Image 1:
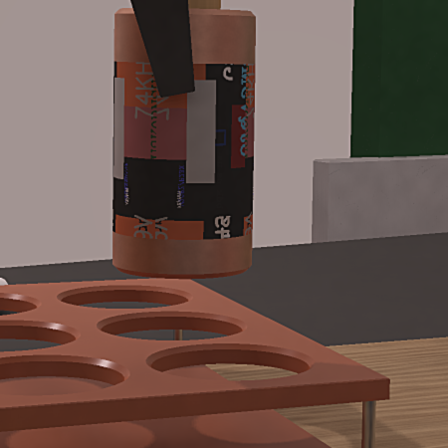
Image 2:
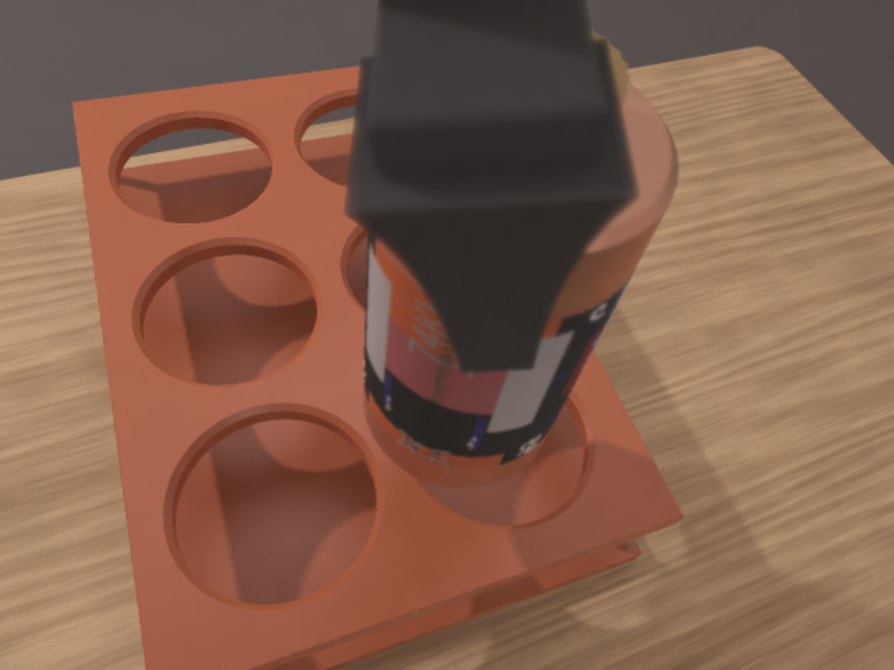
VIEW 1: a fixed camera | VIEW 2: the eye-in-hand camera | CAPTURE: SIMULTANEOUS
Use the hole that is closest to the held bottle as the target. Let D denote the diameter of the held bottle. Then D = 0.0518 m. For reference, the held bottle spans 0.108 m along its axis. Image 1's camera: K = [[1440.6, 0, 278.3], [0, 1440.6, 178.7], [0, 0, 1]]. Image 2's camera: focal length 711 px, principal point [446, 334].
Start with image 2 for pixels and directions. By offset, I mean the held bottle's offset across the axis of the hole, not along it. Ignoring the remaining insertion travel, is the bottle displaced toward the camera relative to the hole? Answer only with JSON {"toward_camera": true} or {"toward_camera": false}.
{"toward_camera": true}
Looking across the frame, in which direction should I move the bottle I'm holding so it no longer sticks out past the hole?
To the right.
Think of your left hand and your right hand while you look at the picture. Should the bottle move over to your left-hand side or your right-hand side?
It should move over to the right-hand side.
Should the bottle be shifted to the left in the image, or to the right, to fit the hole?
It should be shifted to the right.
